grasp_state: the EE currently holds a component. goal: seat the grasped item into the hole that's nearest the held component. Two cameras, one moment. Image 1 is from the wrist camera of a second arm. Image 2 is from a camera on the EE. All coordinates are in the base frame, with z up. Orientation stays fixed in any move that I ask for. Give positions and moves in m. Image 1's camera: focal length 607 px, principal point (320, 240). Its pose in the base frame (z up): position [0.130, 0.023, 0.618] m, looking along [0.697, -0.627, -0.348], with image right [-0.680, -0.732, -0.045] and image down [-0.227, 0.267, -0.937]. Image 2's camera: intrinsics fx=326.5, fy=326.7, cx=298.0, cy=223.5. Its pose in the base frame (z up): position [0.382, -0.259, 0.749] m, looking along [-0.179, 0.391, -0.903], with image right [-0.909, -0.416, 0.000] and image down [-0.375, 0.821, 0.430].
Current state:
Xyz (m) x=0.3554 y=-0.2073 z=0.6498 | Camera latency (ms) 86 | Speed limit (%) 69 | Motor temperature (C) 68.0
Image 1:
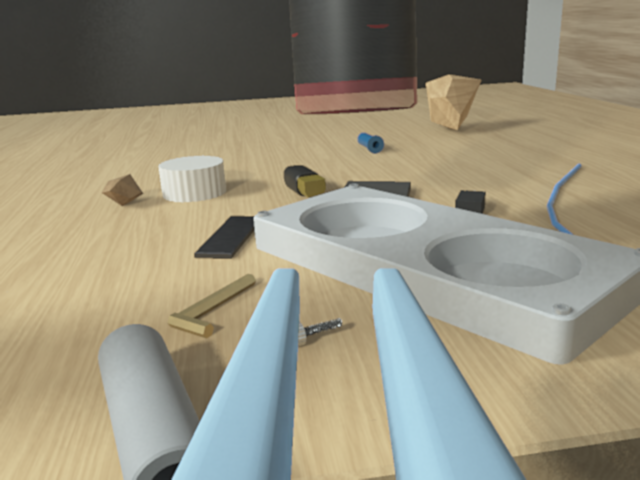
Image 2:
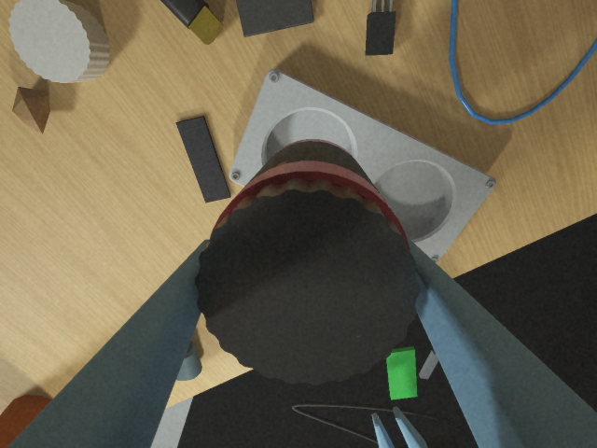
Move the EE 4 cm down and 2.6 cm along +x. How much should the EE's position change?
x=0.0260 y=0.0000 z=-0.0400
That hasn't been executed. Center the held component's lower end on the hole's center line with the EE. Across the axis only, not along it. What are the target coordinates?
x=0.3578 y=-0.2127 z=0.6498
